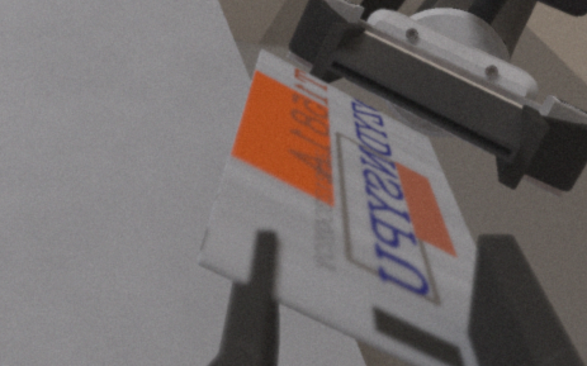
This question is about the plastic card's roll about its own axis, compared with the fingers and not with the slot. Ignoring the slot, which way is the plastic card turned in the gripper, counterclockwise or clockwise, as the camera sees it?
It's turned clockwise in the gripper.
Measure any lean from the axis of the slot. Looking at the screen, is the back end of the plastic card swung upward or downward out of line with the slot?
downward
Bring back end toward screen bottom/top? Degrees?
Toward screen top, 4°
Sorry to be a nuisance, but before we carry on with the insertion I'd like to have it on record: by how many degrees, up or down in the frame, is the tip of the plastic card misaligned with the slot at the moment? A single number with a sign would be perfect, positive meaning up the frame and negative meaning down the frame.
+4°
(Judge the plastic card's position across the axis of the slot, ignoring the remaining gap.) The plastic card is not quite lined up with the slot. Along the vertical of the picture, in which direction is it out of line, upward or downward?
Upward
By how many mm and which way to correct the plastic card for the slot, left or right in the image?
18.0 mm right
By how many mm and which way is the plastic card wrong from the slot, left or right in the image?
18.0 mm left
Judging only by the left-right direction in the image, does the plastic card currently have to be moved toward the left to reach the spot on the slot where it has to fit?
No
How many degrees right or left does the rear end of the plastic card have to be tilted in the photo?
21° left.
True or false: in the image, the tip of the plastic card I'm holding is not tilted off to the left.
False
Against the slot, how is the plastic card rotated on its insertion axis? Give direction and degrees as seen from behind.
Clockwise 9°
